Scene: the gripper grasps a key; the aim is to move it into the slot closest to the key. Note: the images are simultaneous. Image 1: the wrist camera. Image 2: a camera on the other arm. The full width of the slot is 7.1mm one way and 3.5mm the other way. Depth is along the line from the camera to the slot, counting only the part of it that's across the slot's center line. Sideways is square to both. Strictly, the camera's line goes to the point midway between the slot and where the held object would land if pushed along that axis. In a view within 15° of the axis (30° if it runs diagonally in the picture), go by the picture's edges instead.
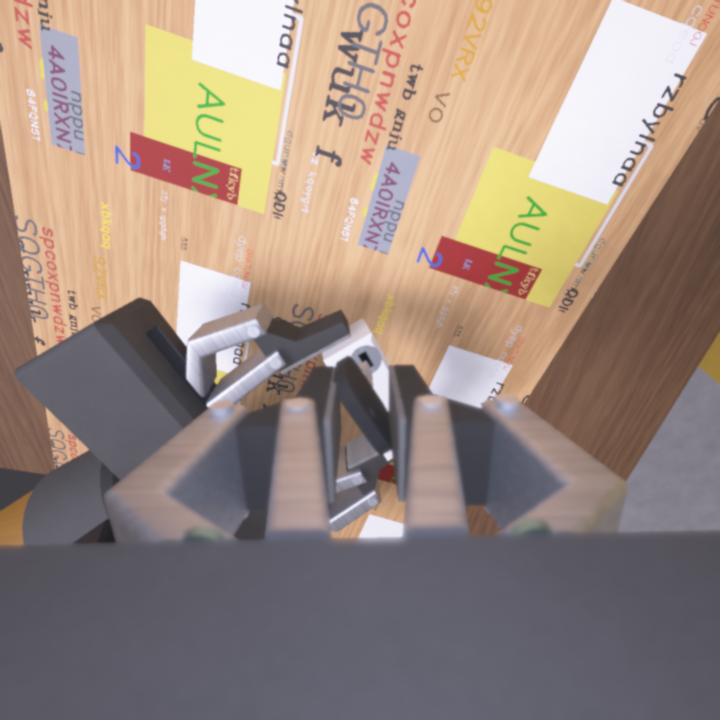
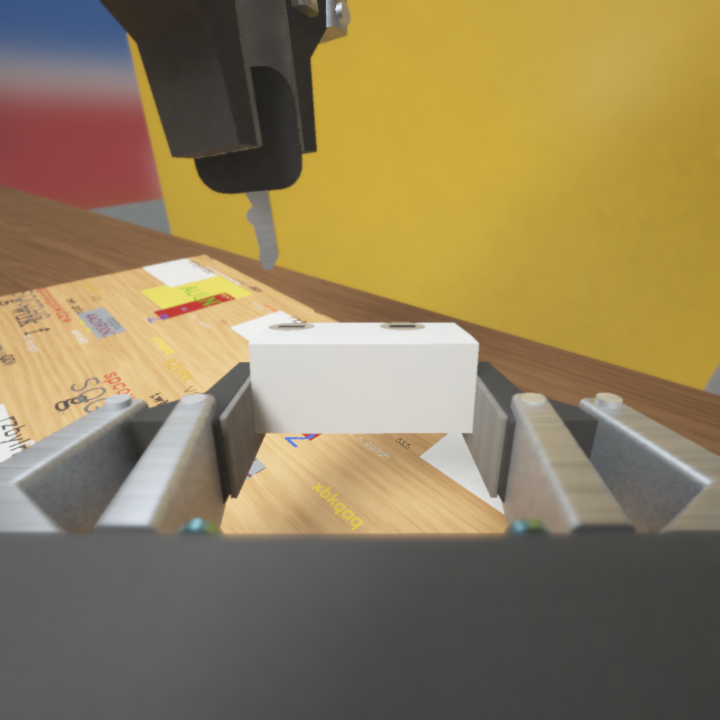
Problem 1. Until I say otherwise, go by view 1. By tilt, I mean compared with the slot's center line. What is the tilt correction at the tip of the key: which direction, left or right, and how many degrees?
Left, 7.4°
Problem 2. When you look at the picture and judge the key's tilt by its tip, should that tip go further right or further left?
The tip should go further left.
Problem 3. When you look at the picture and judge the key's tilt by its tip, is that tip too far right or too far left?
The tip is too far right.
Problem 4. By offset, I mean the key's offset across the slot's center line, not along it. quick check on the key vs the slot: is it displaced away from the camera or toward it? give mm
toward the camera, 5.0 mm
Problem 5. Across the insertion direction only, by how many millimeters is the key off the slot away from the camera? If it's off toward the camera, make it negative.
-5.0 mm
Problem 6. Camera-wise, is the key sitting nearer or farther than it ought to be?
nearer
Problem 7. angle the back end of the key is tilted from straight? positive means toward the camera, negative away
+4.2°
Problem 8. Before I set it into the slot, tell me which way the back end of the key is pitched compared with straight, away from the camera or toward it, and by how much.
Toward the camera by 4.2°
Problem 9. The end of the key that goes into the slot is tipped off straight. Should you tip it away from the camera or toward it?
toward
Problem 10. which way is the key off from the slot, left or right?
left
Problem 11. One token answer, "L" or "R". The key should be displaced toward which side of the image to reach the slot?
R
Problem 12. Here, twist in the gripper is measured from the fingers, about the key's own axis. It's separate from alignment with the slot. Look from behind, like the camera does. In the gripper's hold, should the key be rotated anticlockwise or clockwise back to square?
It should be rotated clockwise by 31.0 degrees.
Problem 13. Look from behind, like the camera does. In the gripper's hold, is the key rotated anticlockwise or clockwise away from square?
It's rotated anticlockwise by 31.0 degrees.
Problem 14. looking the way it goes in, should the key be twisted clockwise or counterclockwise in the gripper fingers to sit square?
clockwise
